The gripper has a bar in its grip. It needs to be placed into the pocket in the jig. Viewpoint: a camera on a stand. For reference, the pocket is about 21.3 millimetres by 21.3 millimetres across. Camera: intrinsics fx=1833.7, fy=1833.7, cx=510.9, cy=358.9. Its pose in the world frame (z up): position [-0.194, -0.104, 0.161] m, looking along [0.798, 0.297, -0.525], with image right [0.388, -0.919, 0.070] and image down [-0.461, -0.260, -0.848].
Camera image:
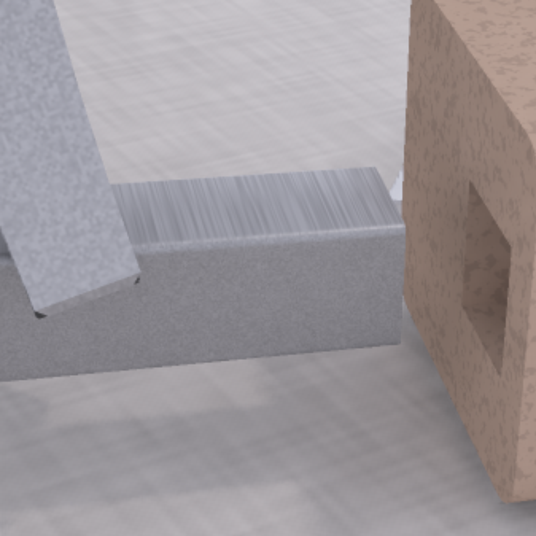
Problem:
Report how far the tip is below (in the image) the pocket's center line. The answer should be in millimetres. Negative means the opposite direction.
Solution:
-5
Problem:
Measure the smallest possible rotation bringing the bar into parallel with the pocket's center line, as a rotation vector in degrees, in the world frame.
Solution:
[0, 0, 0]
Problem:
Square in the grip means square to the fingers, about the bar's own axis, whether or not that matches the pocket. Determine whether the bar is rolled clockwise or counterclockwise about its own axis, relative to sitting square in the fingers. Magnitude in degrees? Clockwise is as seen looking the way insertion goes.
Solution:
Clockwise, 30.1°
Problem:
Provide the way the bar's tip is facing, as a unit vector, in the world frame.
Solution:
[0.64, -0.77, 0.00]
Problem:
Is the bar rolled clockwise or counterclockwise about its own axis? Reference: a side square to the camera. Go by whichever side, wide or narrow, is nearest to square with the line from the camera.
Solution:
Clockwise
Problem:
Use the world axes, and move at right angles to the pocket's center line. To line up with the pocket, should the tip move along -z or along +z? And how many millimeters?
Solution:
0 mm
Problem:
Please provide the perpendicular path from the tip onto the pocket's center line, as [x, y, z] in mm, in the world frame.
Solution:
[-6.8, -5.7, -0.1]
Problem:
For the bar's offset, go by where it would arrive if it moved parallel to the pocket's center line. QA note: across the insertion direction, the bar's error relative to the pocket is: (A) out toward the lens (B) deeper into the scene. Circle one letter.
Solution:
B
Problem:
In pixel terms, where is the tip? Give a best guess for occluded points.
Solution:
(386, 254)
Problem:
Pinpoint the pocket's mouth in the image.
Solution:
(485, 278)
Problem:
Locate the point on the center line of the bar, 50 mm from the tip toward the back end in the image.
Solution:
(35, 282)
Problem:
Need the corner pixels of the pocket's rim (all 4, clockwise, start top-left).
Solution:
(469, 178), (511, 247), (501, 379), (461, 305)
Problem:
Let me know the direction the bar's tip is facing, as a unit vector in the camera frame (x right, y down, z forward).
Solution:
[0.96, -0.09, 0.28]
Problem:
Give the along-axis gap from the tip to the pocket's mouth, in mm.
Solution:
12 mm
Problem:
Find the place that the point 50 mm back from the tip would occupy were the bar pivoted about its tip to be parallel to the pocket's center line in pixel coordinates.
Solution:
(35, 282)
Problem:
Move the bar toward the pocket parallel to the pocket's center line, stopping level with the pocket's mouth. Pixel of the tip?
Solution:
(468, 248)
